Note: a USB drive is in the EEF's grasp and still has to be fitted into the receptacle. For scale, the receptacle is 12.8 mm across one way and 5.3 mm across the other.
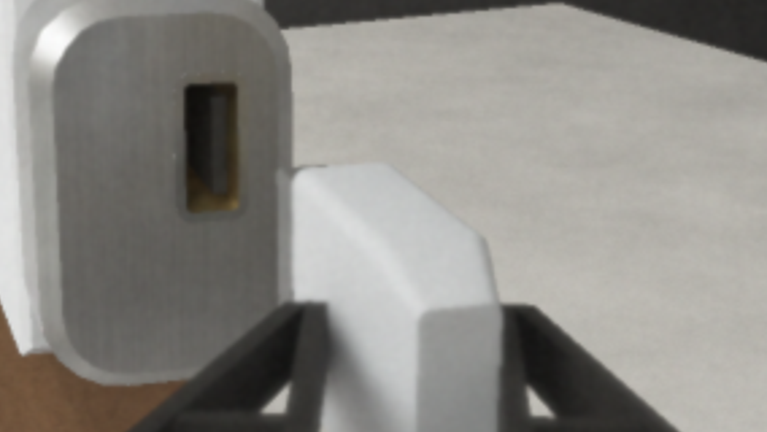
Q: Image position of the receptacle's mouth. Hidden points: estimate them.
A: (211, 147)
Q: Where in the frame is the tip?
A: (303, 236)
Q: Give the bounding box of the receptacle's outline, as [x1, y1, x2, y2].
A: [183, 81, 239, 213]
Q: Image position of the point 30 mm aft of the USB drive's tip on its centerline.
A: (417, 355)
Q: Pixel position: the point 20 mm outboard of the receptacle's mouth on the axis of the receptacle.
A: (263, 204)
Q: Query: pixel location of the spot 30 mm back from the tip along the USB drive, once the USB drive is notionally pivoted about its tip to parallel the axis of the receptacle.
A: (422, 362)
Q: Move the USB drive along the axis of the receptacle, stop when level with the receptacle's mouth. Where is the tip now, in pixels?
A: (222, 149)
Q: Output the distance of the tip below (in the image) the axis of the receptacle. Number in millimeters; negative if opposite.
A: 0.3
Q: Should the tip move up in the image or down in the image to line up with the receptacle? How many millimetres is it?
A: up, 0.3 mm
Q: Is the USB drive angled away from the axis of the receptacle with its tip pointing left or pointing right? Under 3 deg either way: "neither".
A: neither
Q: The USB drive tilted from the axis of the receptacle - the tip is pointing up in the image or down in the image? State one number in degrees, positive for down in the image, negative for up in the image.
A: 1
